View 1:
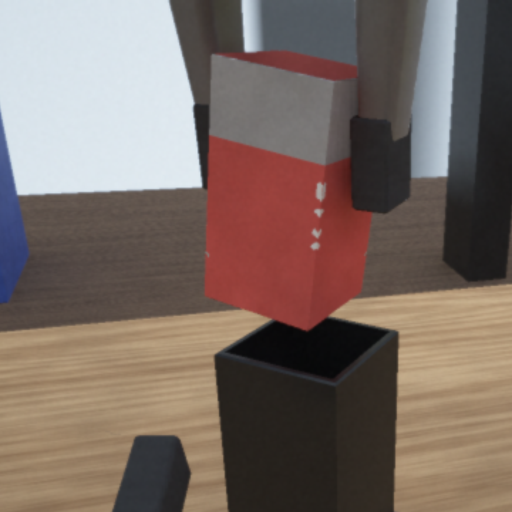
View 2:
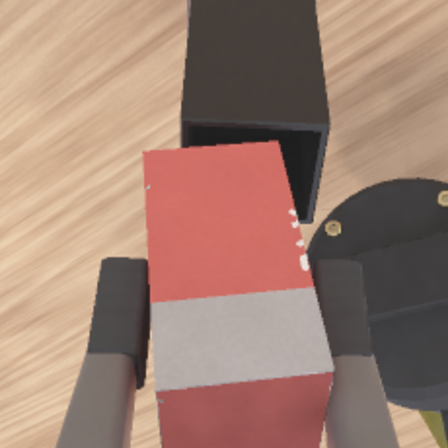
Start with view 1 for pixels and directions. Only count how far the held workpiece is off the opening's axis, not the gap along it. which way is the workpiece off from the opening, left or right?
left

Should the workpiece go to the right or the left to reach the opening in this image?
The right

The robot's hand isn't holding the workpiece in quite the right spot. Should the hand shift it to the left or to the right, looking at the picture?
It should shift it to the right.

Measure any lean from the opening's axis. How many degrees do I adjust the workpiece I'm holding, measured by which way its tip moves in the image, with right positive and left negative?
7°

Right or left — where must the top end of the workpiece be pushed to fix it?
It must be pushed to the left.

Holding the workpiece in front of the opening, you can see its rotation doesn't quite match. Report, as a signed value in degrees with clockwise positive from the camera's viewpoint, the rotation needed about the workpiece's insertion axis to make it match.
+2 degrees

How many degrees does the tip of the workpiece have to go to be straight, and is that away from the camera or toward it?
4°, toward the camera

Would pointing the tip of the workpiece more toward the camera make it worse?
No

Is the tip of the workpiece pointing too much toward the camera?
No

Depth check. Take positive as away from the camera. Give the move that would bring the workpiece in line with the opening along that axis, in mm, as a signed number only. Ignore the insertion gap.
-6.6

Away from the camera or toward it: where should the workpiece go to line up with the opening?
Toward it
